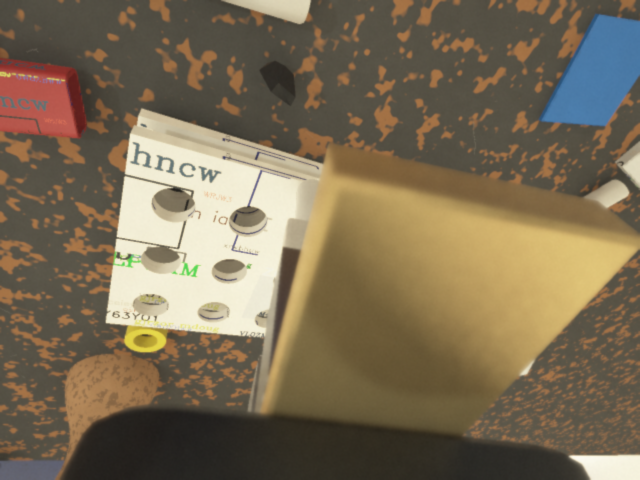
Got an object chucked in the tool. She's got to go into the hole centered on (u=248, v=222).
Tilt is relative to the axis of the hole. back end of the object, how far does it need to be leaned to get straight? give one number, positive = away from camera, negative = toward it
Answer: +6°
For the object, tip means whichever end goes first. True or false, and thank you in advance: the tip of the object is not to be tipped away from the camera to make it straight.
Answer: True
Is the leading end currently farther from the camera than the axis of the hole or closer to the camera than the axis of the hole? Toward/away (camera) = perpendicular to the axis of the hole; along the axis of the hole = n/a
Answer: closer
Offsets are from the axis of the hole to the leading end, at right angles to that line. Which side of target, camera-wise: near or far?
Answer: Near.
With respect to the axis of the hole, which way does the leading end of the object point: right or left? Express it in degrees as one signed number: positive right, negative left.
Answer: 10
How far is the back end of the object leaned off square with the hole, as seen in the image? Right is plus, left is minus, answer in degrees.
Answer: -10°
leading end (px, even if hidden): (311, 191)
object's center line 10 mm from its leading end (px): (311, 205)
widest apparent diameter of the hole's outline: 39 px
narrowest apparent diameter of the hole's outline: 31 px
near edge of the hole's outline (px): (244, 206)
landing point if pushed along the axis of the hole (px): (310, 186)
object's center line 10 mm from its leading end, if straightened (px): (317, 206)
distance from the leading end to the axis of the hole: 28.6 mm
